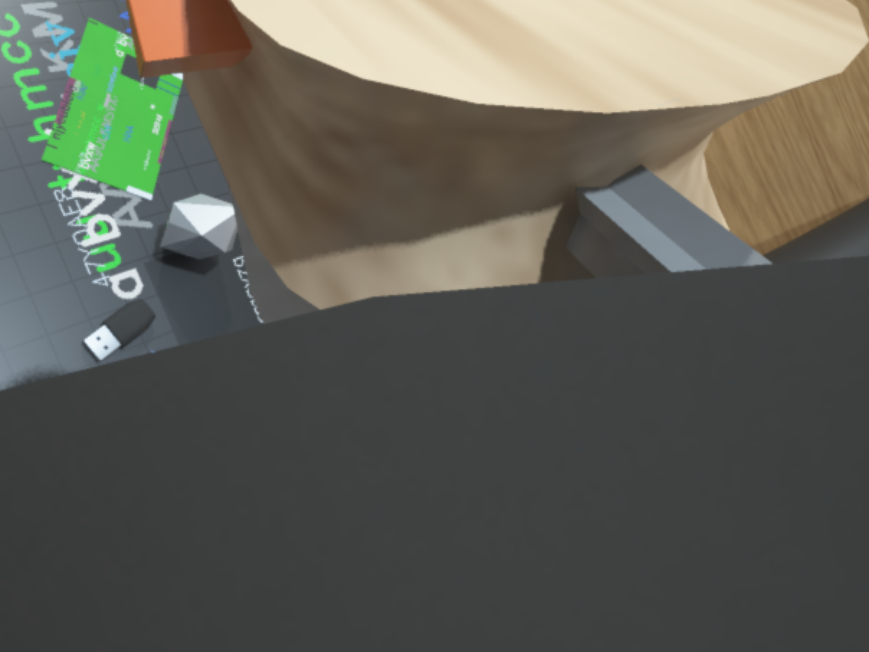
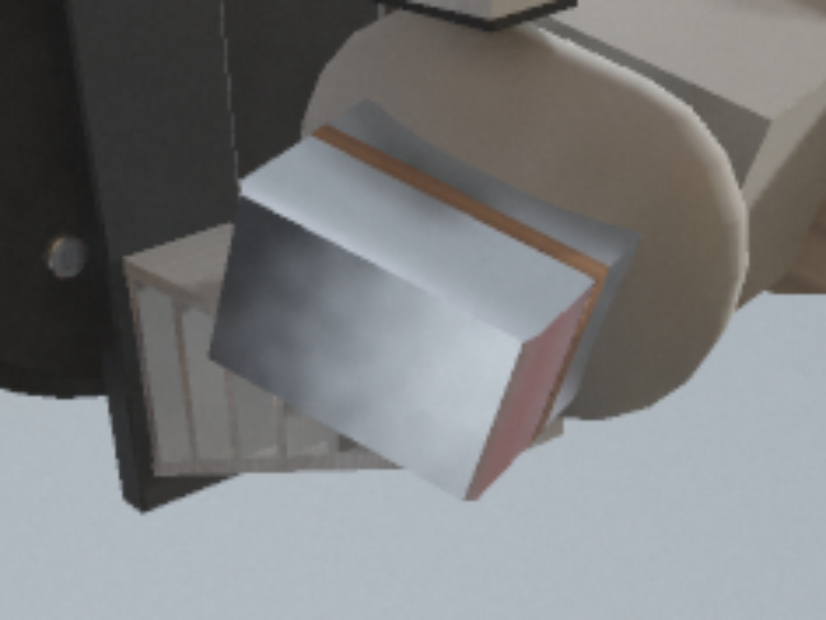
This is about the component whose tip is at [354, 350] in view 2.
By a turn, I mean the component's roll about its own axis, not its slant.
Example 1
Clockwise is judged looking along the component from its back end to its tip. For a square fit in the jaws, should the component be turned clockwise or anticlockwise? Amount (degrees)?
19 degrees clockwise
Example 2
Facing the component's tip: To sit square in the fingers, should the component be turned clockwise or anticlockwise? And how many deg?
19 degrees anticlockwise
